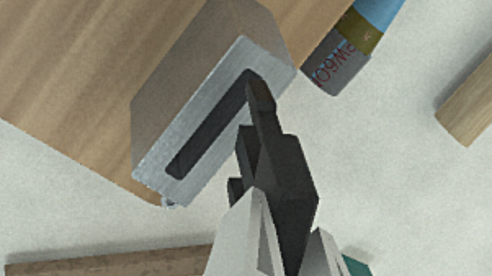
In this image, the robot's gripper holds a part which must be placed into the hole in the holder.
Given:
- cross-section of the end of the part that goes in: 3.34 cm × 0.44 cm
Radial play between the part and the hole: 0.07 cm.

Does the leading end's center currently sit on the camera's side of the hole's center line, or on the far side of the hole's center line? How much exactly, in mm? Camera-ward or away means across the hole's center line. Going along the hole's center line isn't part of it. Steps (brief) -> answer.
Leading end at (245, 136), hole at (212, 126)
Gap along the axis ≈ 12.7 mm
Pushed straight in, it lands at (239, 111)
Its miss has a component of 8.5 px towards the camera
Scale that way ≈ 3.63 px/mm
Offset = 8.5 / 3.63 = 2.3 mm
=> Camera's side, 2.3 mm
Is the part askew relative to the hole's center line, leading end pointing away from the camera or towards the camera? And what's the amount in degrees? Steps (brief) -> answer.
Leading end at (245, 136)
10 mm back along its center line: (252, 160)
If it were straight, that would be at (251, 157)
The difference has a component of 3.5 px away from the camera
At about 3.89 px/mm, that's 3.5 / 3.89 = 0.9 mm
Its rear end leans asin(0.9 / 10) = 5° that way, so its leading end points towards the camera
=> Towards, 5°
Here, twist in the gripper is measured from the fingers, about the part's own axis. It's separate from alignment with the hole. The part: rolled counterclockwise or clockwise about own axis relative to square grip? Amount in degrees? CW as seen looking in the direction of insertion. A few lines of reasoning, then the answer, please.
Across its leading end, its midline runs from (236, 135) to (254, 136)
Square in the fingers, that would run from (238, 131) to (253, 140)
So it's rolled about 29° counterclockwise
=> Counterclockwise, 29°
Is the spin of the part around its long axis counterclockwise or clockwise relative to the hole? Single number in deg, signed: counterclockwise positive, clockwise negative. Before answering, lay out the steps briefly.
Across its leading end, its midline runs from (236, 135) to (254, 136)
Matched to the hole, that would run from (238, 131) to (253, 140)
So it's rolled about 29° counterclockwise
=> 29
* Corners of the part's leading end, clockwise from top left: (247, 78), (266, 80), (243, 189), (226, 188)
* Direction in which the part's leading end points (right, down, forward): [-0.03, -0.60, 0.80]
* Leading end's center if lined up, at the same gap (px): (217, 151)
